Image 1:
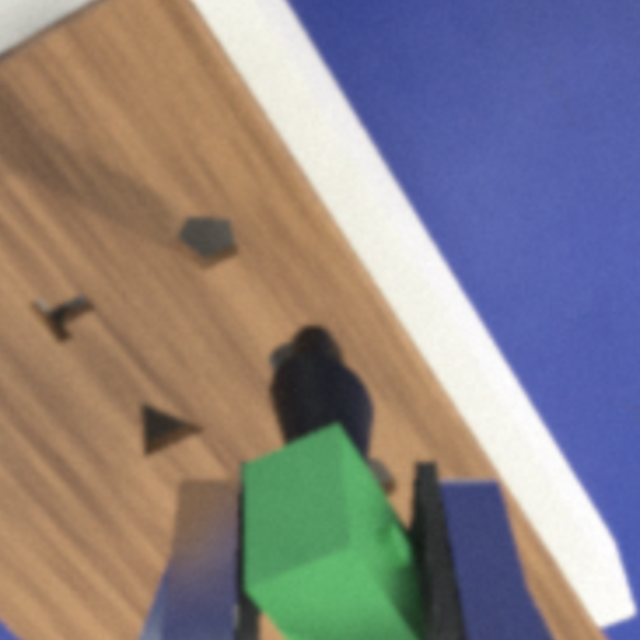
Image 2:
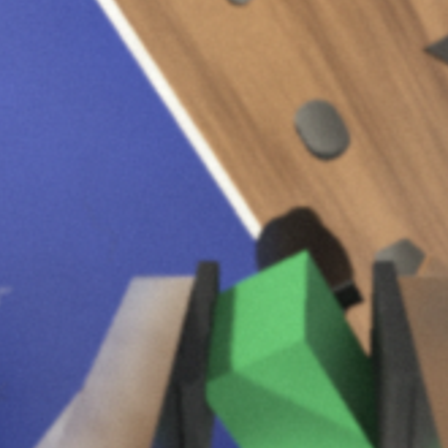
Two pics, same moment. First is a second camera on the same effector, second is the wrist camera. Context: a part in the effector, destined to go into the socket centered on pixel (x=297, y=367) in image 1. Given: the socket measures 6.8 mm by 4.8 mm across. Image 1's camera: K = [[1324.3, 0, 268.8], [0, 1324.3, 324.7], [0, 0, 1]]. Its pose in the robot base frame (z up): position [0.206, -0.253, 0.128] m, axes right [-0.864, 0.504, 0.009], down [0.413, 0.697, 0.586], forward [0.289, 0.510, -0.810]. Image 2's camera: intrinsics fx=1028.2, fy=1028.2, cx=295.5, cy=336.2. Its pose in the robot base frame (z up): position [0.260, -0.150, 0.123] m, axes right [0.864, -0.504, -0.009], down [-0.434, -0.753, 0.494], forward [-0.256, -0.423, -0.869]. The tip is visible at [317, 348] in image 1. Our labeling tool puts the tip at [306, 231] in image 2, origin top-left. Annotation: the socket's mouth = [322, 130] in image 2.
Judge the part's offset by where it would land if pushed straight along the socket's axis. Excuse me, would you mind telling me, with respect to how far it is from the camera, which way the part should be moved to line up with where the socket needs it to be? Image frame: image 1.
Farther from the camera

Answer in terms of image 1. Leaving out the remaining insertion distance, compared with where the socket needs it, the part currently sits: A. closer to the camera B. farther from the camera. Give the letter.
A

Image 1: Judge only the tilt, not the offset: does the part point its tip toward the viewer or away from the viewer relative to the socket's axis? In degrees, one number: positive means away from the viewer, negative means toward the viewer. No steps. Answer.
+1

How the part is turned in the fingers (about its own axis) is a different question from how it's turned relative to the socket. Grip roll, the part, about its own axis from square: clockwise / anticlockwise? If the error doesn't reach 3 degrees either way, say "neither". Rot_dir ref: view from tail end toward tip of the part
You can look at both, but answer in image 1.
Anticlockwise

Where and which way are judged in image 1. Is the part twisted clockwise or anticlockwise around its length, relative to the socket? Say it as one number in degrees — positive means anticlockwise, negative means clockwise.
-2

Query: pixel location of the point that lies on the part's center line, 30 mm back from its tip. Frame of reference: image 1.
[338, 580]

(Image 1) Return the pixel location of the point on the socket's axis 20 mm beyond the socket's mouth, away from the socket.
[303, 503]

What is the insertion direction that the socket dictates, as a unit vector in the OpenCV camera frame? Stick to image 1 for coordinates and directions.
[-0.01, -0.59, 0.81]

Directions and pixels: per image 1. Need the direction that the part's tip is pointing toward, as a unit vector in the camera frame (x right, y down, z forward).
[-0.02, -0.57, 0.82]

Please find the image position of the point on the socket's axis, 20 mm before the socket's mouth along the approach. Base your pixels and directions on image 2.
[325, 205]

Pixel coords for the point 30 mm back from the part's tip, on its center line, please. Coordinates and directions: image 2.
[300, 399]

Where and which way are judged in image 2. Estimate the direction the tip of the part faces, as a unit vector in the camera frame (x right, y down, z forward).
[0.02, -0.51, 0.86]

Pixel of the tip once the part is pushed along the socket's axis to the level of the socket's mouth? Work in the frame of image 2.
[306, 202]

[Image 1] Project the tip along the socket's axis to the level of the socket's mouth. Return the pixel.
[314, 303]

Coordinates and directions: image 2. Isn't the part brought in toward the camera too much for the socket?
No

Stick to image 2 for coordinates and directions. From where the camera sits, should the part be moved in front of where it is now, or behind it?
in front
